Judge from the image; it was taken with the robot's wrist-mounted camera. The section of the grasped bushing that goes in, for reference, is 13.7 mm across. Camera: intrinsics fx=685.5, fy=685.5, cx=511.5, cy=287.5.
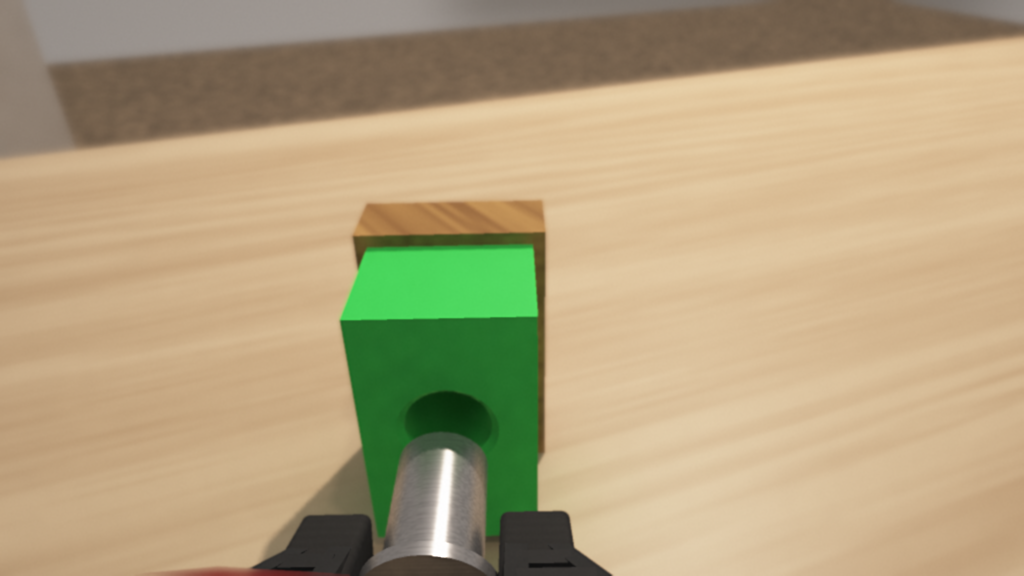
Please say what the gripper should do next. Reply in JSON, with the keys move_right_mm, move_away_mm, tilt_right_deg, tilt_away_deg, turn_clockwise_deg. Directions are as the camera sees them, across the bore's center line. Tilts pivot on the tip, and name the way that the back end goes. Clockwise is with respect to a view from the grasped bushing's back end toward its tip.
{"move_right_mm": 0.0, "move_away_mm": 0.0, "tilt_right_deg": 0, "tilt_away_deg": 0, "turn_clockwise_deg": 0}
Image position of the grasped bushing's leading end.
x=443, y=465
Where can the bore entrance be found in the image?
x=447, y=430
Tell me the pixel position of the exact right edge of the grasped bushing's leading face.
x=487, y=469
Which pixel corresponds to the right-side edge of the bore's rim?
x=491, y=434
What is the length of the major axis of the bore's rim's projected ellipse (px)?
89 px
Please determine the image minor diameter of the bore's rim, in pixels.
66 px
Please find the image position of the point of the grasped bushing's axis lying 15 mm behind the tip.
x=434, y=546
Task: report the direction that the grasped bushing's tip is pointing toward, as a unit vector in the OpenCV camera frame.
[0.00, -0.51, 0.86]
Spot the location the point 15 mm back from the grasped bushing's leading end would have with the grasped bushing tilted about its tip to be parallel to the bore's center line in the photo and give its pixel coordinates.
x=434, y=546
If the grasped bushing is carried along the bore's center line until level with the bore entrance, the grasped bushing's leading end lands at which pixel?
x=447, y=430
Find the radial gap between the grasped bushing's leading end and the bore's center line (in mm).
0.0 mm
